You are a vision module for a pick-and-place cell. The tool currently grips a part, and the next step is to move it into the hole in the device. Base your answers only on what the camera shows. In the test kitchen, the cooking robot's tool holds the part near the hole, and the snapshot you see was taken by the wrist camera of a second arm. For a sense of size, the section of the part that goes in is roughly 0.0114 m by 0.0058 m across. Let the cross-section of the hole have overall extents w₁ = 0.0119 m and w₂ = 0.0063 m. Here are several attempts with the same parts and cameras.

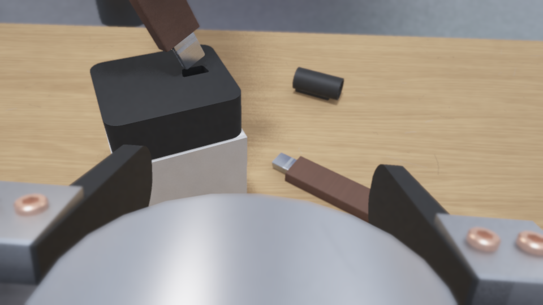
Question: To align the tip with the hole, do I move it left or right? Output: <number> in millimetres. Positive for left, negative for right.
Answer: -0.3

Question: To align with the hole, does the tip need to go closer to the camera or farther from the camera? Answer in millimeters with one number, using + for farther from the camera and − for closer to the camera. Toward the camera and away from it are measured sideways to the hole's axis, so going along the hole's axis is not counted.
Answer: -1.6

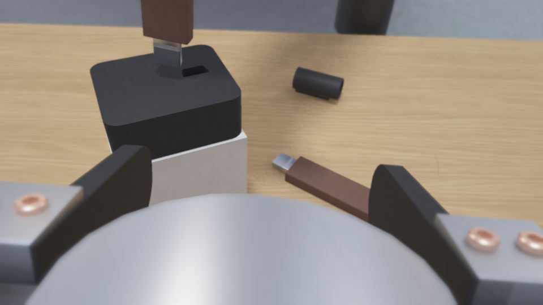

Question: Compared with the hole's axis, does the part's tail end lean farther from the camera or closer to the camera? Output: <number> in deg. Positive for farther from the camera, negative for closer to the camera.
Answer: 1.2

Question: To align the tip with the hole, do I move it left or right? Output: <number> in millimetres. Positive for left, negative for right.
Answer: -10.2

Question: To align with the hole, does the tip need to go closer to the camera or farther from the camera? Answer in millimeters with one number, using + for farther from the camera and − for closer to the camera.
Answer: 2.7

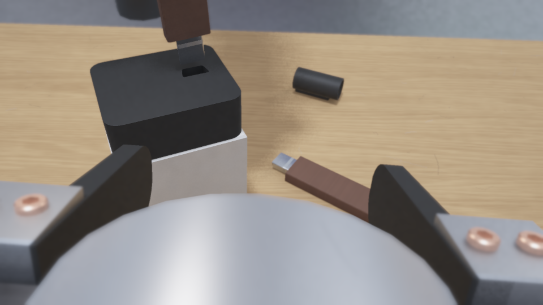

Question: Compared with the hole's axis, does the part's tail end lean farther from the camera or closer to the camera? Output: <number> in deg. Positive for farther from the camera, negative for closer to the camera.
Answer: -0.8

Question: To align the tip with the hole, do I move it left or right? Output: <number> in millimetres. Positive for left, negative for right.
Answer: -0.8

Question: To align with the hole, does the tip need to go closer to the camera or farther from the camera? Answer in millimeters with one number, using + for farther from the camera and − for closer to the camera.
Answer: -4.2

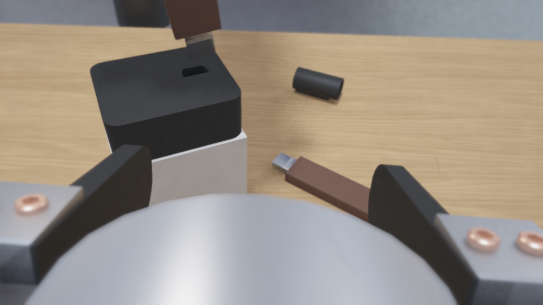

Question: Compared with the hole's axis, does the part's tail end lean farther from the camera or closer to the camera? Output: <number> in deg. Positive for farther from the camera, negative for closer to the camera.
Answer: -11.3

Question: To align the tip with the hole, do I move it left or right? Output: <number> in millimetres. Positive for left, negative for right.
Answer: 3.9

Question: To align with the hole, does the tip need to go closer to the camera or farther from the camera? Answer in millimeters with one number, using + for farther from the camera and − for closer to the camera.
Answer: 4.0

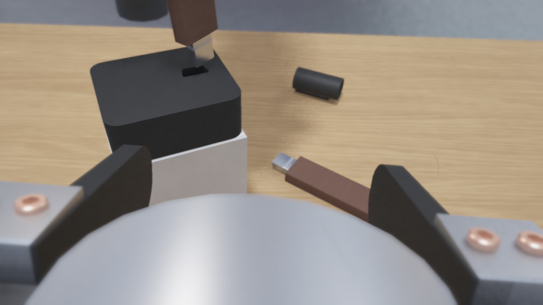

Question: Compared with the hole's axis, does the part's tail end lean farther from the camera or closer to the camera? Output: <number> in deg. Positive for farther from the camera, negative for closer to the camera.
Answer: 1.2

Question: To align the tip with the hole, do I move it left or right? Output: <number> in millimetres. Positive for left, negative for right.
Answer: 3.4

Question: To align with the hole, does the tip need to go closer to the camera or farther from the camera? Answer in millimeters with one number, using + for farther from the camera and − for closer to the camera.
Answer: -1.0

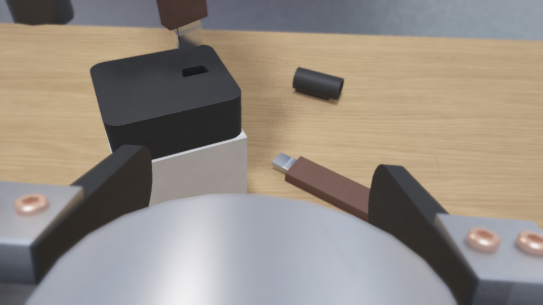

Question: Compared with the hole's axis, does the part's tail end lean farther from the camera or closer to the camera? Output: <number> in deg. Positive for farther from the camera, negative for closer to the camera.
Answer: -0.9

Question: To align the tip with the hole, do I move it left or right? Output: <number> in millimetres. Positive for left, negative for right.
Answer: -1.2

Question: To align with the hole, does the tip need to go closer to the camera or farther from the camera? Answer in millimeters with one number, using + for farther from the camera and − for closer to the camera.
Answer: -4.8

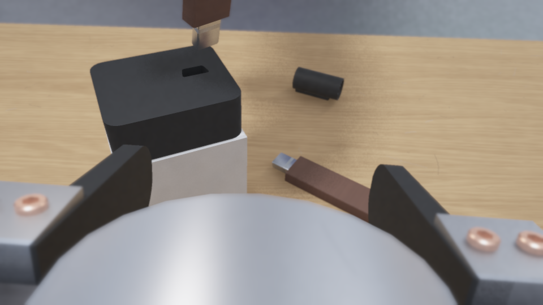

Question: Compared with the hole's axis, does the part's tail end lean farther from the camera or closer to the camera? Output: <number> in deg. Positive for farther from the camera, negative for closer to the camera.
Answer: -5.3

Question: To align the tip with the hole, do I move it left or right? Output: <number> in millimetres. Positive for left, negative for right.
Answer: 5.1

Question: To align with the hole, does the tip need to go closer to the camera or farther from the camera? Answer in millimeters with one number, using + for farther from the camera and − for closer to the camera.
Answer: 1.9
